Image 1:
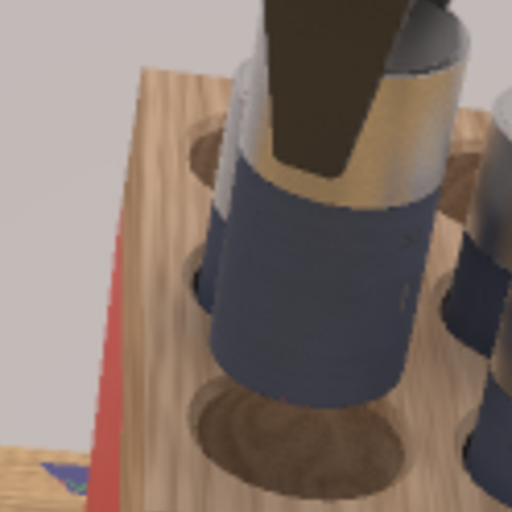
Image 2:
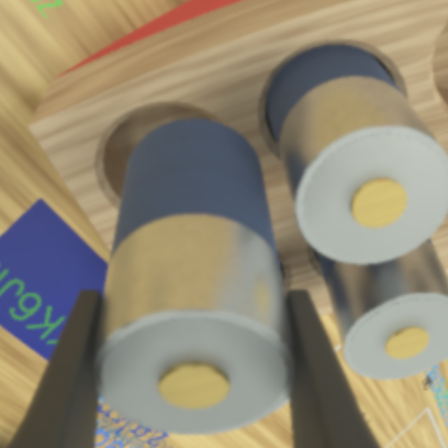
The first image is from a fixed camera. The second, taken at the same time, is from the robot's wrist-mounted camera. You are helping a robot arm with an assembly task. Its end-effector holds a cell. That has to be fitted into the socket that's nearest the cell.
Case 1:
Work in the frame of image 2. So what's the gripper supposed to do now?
Shift the cell 0.006 m left and 0.004 m farther from the camera. Then slide it straight in.
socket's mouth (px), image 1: [302, 430]
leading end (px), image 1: [306, 353]
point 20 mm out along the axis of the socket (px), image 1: [323, 330]
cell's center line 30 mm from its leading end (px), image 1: [334, 197]
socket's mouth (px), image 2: [168, 169]
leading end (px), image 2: [194, 178]
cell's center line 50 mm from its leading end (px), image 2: [194, 332]
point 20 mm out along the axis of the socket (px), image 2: [166, 214]
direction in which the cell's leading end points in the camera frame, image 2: [0.00, -0.67, 0.74]
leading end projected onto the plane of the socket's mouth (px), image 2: [193, 157]
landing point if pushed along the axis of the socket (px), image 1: [296, 405]
